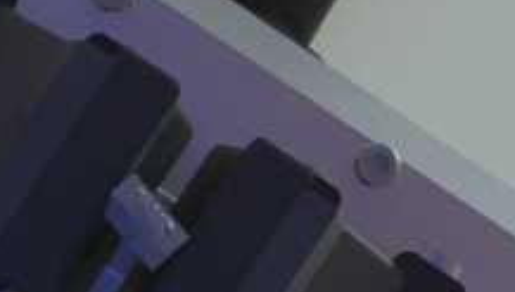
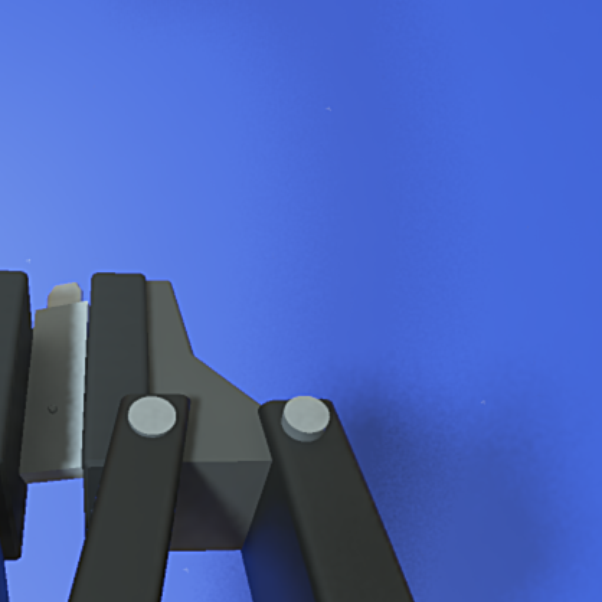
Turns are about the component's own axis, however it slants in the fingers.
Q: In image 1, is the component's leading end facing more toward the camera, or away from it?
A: toward
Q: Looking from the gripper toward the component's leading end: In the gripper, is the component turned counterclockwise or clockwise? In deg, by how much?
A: 16 degrees counterclockwise
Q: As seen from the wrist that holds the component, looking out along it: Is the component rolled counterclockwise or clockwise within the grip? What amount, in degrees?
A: 16 degrees counterclockwise
